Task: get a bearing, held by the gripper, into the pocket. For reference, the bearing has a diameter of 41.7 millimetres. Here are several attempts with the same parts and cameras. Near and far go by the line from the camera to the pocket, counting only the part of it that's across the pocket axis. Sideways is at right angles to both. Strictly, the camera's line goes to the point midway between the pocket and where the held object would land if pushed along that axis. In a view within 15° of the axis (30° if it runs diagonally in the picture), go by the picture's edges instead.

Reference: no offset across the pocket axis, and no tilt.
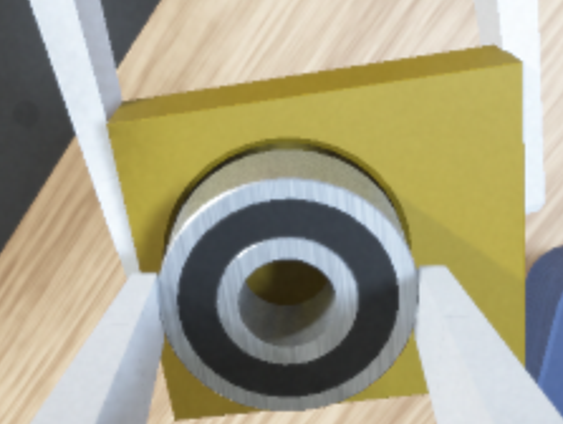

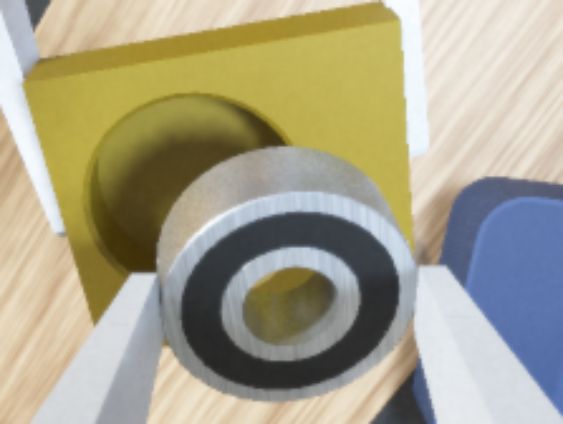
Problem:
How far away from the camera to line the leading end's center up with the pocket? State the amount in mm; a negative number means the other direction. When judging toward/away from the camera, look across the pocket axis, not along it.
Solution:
-1.1
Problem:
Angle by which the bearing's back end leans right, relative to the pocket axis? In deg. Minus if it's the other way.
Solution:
5
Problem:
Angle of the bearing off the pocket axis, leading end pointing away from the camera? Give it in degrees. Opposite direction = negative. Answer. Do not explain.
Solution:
-6
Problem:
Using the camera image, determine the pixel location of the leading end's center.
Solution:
[276, 256]
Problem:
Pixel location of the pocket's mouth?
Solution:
[196, 204]

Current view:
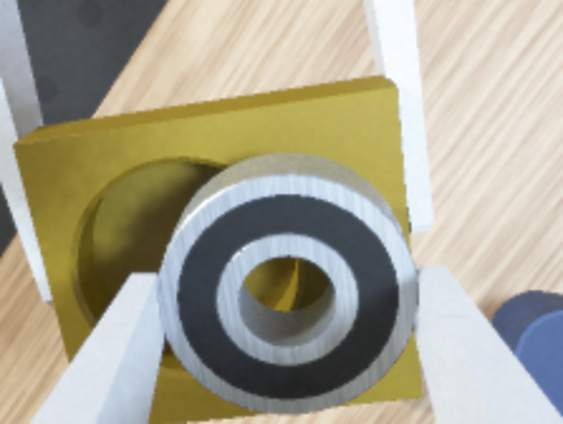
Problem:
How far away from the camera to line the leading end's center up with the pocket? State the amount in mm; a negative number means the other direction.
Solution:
6.6
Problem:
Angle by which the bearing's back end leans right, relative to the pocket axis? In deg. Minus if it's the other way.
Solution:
0
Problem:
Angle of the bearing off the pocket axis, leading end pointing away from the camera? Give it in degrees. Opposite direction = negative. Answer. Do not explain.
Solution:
0
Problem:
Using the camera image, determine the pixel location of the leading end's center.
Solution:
[286, 269]
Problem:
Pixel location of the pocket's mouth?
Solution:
[186, 274]

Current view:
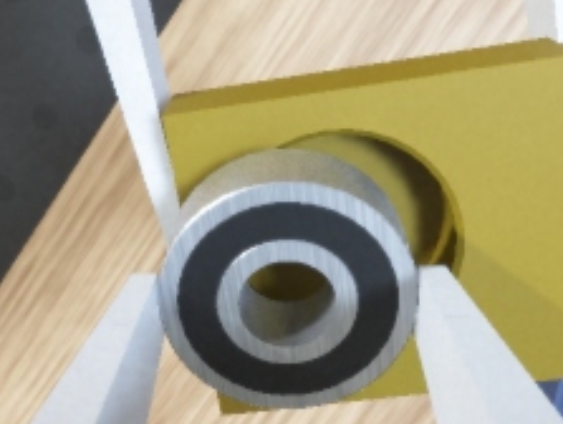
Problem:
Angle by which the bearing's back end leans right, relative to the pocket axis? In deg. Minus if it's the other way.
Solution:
0
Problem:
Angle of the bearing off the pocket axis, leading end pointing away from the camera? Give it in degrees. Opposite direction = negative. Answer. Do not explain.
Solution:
-3
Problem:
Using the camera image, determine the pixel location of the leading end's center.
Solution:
[286, 262]
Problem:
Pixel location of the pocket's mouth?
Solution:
[338, 252]

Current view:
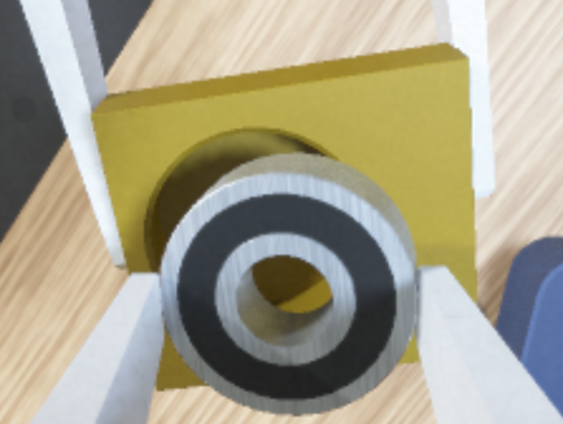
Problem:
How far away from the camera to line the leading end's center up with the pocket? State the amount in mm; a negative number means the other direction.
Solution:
0.8
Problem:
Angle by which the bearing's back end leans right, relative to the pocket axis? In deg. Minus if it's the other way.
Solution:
-8
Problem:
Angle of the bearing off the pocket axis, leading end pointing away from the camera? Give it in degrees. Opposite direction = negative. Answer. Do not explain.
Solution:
5
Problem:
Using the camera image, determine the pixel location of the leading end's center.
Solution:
[295, 270]
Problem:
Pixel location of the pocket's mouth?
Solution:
[256, 239]

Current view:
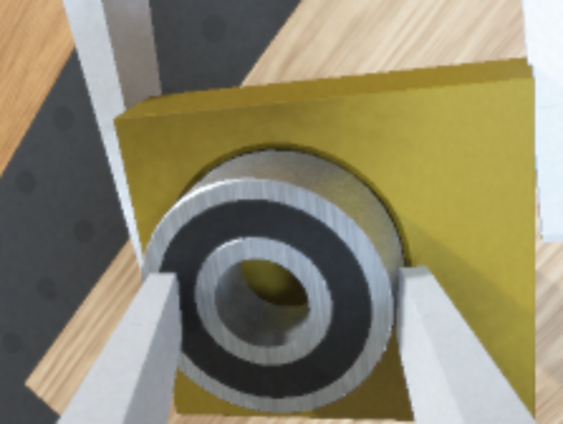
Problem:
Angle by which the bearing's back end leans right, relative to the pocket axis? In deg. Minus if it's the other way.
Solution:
0
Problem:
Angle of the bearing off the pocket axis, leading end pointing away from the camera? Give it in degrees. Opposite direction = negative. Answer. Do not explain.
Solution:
0
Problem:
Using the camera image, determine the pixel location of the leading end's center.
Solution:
[283, 266]
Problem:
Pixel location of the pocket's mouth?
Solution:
[283, 266]

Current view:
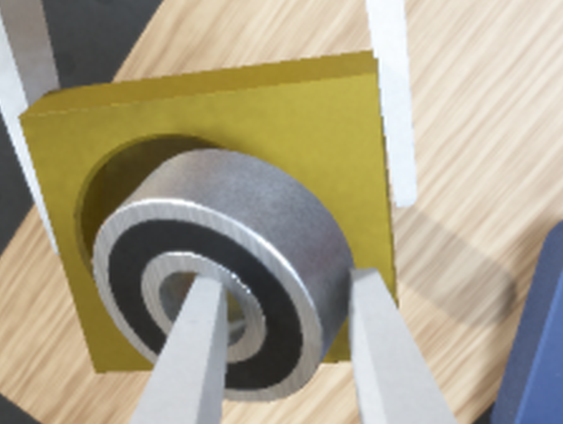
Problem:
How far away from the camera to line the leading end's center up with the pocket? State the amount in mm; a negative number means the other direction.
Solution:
13.3
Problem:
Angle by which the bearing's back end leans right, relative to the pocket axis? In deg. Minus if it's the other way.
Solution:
-12
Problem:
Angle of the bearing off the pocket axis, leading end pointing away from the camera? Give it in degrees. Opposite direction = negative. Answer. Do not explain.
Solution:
-17
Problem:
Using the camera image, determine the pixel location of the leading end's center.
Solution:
[242, 256]
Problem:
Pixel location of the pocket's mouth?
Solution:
[179, 239]

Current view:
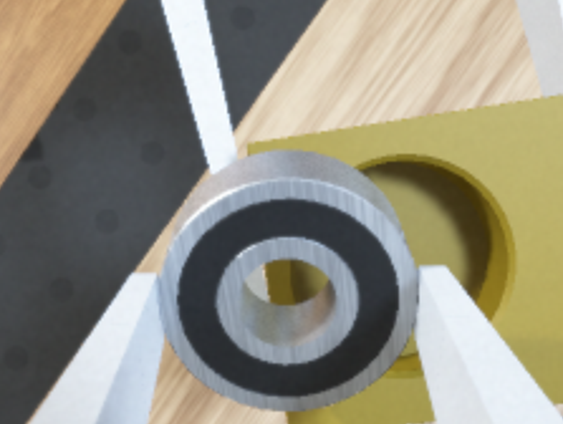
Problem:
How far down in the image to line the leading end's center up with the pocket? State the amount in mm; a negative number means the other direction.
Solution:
2.4
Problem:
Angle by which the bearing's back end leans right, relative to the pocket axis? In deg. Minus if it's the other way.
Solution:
-2
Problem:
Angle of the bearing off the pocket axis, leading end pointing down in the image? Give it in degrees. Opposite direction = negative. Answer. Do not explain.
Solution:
-18
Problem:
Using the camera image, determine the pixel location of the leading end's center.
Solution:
[286, 265]
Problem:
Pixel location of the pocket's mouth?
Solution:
[402, 268]
